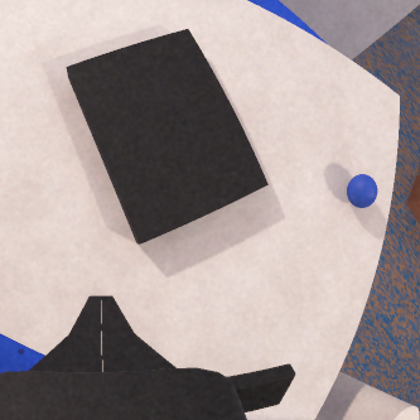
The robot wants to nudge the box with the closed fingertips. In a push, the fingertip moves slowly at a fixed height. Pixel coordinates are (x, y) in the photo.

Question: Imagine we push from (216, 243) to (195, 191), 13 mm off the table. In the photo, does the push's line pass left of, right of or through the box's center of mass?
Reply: Through it

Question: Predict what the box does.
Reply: It slides along with almost no turn.
